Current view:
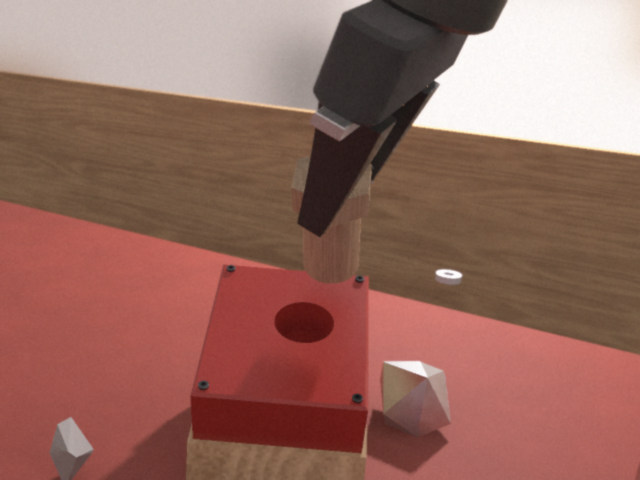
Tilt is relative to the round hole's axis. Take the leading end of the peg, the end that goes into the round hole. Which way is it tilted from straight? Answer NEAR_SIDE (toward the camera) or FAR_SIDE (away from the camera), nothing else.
FAR_SIDE
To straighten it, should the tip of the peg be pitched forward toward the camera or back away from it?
The tip should be pitched forward toward the camera.
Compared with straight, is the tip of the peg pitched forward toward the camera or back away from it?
The tip is pitched back away from the camera.
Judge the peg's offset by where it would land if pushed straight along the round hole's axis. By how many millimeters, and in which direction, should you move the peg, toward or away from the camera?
31.9 mm toward the camera
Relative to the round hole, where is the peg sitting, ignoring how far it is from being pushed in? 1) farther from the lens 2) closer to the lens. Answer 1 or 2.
1
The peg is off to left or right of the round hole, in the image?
Right
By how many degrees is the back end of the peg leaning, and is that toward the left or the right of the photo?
3°, toward the left.
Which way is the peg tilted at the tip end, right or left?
Right
